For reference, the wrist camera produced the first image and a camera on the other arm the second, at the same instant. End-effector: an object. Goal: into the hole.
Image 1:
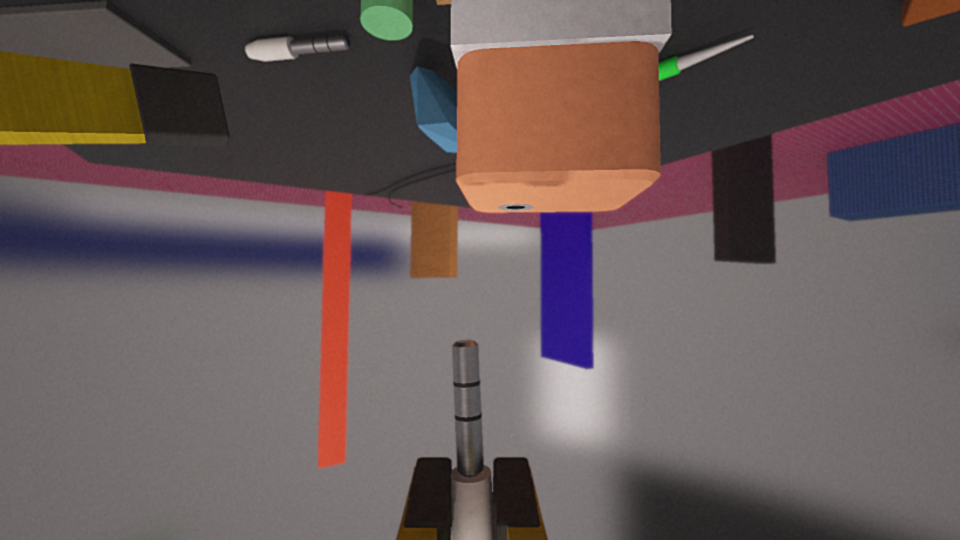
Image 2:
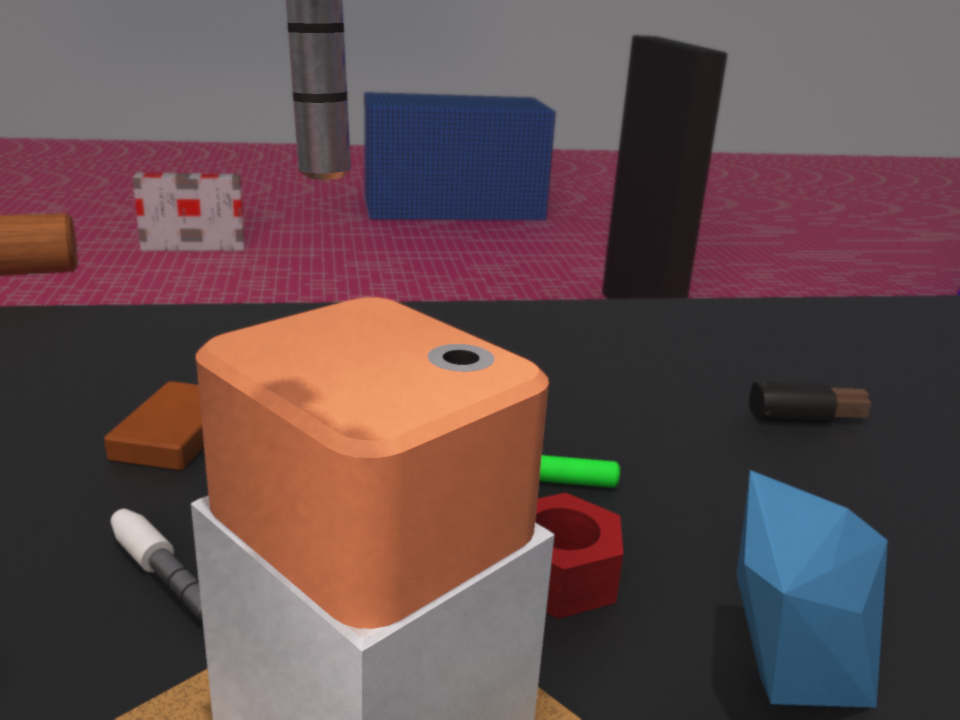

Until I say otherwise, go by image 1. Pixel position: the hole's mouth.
(515, 207)
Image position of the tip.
(465, 341)
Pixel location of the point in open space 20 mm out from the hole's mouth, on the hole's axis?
(515, 266)
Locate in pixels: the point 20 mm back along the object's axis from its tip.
(468, 428)
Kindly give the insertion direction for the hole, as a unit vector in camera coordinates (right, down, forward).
[0.01, -1.00, 0.05]
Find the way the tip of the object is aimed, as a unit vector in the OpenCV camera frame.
[-0.05, -1.00, 0.07]
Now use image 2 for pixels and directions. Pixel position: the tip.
(325, 176)
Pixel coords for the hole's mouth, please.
(461, 357)
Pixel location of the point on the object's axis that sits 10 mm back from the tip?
(319, 90)
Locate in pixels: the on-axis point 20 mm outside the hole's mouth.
(466, 249)
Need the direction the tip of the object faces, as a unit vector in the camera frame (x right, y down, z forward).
[-0.01, 0.92, 0.39]
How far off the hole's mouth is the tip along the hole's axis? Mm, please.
39 mm
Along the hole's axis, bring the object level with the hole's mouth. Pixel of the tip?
(331, 452)
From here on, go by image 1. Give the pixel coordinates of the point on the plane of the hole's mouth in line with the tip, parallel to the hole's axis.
(466, 177)
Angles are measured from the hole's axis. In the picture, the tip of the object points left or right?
left
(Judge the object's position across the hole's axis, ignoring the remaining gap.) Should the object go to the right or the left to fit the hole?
It should go to the right.
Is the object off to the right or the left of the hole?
It's off to the left.
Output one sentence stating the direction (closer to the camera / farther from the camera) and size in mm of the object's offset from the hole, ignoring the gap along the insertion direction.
The object is 36 mm closer to the camera.
